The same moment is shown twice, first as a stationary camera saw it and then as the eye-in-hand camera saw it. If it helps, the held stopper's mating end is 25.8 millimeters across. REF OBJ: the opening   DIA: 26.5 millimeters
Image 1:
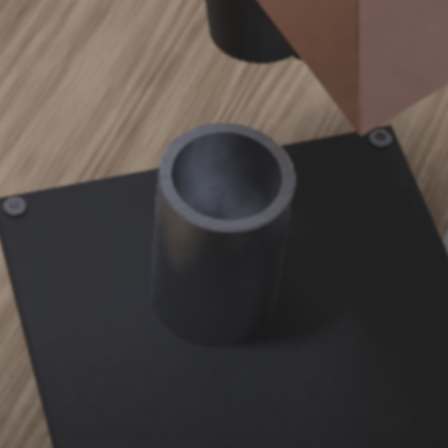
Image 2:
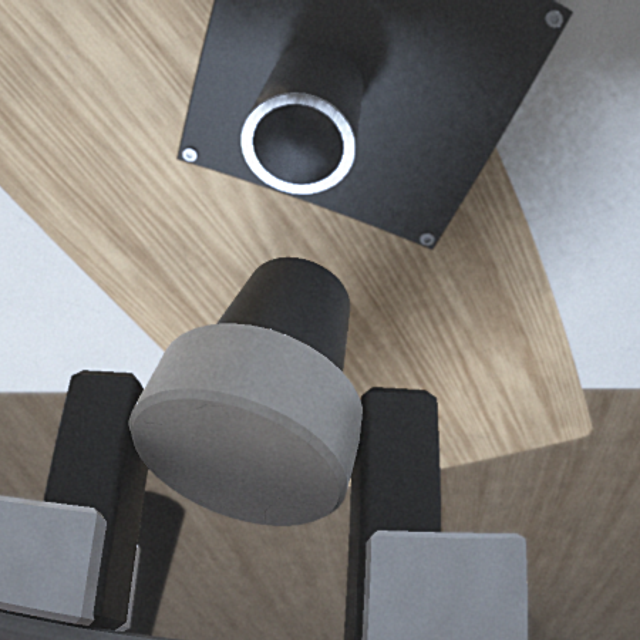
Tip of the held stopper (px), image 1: [259, 28]
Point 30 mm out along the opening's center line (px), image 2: [280, 200]
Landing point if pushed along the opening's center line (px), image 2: [328, 156]
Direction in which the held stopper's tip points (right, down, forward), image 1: [0.03, 0.72, 0.69]

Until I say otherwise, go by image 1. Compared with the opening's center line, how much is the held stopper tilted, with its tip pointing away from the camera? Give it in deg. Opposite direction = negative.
-5

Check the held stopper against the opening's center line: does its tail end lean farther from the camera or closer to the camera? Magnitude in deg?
5 deg farther
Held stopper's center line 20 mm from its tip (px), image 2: [270, 372]
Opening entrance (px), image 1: [226, 175]

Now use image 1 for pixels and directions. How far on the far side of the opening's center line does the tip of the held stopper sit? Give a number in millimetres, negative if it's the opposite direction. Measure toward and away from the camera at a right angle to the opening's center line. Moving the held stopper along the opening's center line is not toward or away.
-8.6

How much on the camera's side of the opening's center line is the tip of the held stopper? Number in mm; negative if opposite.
8.6
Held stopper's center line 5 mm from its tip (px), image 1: [260, 11]

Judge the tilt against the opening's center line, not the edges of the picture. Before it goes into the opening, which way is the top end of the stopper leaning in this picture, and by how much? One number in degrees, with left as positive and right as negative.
3°

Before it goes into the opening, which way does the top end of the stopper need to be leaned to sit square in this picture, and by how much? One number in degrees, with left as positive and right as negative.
-3°
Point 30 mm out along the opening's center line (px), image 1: [235, 94]
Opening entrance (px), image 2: [297, 145]

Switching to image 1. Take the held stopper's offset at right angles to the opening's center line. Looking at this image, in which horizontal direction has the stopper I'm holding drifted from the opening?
To the right.
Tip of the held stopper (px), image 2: [298, 299]
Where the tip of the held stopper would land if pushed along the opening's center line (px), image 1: [238, 205]
